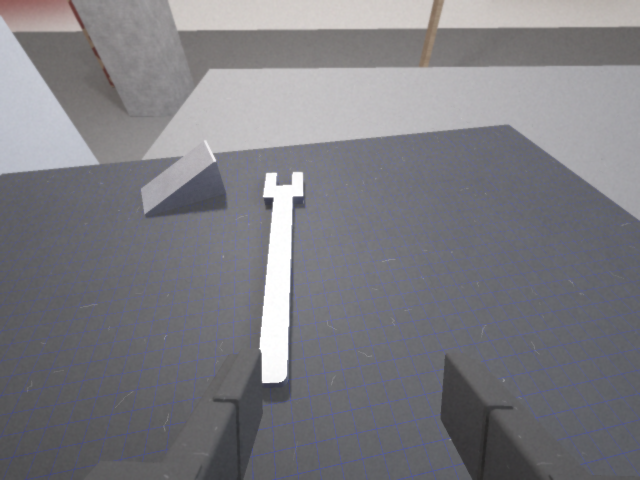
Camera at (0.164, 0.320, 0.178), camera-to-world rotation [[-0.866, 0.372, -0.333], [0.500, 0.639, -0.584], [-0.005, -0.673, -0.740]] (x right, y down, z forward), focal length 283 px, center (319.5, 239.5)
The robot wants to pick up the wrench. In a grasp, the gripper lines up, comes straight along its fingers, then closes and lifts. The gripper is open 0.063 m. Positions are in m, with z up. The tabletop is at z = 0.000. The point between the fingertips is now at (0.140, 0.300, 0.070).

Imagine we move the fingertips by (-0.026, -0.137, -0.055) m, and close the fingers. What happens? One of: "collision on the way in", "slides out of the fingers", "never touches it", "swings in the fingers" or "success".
success

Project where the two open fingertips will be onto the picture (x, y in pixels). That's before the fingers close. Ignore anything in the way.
(238, 227) and (316, 228)

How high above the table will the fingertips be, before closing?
0.014 m

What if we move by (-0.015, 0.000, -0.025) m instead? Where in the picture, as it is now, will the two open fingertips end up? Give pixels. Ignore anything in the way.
(303, 380) and (449, 384)
